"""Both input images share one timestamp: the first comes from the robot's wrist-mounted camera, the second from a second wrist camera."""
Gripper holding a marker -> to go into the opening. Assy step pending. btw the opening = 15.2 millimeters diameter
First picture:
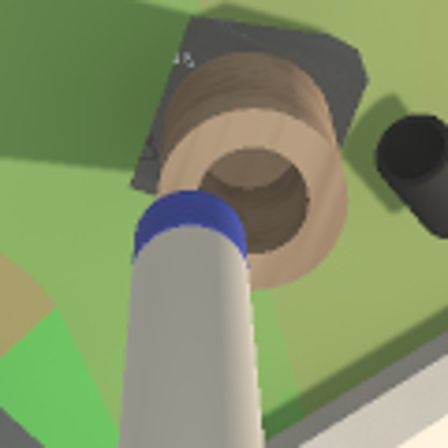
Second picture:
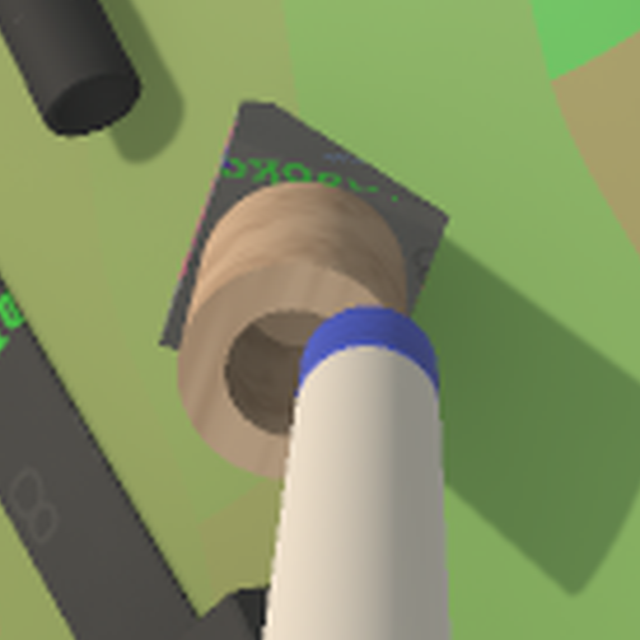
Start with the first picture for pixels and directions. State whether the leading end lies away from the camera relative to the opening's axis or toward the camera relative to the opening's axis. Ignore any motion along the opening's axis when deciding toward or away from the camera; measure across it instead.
Away

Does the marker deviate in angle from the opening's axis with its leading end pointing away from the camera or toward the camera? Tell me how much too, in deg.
Toward, 1 deg
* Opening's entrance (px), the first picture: (252, 201)
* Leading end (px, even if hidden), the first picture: (189, 239)
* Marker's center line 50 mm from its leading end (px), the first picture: (190, 413)
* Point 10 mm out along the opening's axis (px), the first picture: (254, 226)
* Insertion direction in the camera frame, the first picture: [-0.02, -0.37, 0.93]
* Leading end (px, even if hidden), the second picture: (369, 367)
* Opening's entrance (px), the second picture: (293, 374)
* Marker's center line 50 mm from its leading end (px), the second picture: (360, 565)
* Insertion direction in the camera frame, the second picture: [-0.01, -0.35, 0.94]
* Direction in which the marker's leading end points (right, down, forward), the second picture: [0.01, -0.33, 0.94]
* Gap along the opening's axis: 6.2 mm
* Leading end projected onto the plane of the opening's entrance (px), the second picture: (369, 347)
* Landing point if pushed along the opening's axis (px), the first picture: (190, 223)

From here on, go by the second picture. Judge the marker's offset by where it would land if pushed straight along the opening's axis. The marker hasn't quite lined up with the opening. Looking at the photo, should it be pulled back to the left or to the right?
It should be pulled back to the left.

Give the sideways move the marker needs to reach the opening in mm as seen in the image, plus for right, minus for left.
-8.3 mm
